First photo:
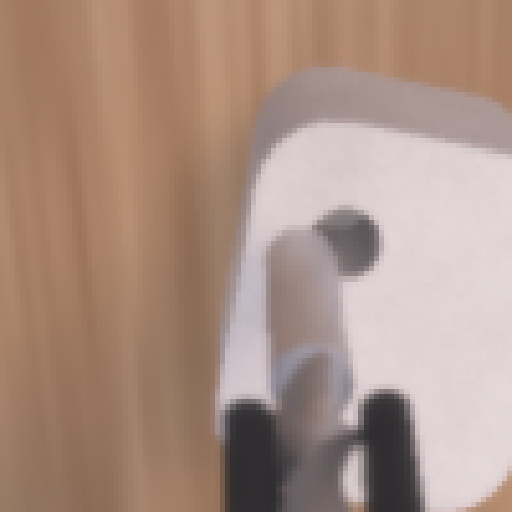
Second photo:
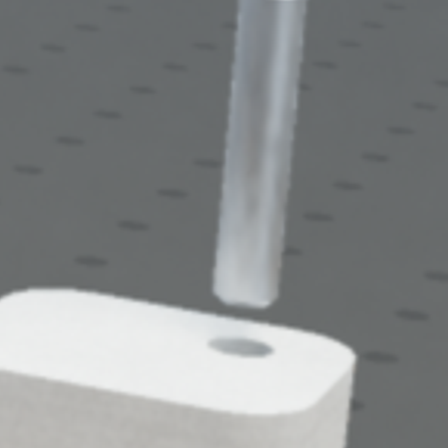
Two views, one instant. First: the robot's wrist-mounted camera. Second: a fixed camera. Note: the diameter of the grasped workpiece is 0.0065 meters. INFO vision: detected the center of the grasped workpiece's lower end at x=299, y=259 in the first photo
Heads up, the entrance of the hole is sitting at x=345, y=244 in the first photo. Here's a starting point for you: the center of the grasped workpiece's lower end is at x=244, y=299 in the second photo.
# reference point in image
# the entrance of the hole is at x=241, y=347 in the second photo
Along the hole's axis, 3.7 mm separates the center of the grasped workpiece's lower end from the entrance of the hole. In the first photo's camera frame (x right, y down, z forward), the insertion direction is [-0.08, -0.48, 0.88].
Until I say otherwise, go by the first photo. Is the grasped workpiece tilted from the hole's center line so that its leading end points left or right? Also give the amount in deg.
0°
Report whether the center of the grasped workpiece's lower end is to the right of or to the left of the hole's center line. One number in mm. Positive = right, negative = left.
-4.4
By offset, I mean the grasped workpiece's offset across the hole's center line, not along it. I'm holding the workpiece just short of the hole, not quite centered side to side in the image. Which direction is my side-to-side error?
Leftward.
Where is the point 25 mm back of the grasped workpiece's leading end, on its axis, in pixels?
x=309, y=355
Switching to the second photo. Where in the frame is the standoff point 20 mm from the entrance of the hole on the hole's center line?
x=263, y=151
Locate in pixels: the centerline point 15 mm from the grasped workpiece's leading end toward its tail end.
x=258, y=153
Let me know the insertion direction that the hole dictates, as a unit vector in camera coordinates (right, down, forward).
[-0.11, 0.94, 0.32]
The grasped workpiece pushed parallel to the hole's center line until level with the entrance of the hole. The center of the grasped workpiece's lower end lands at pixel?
x=240, y=335
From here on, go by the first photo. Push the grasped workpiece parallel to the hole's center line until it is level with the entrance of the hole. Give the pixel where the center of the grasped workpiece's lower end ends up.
x=299, y=248
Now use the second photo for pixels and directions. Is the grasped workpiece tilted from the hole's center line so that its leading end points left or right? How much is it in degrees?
1° right
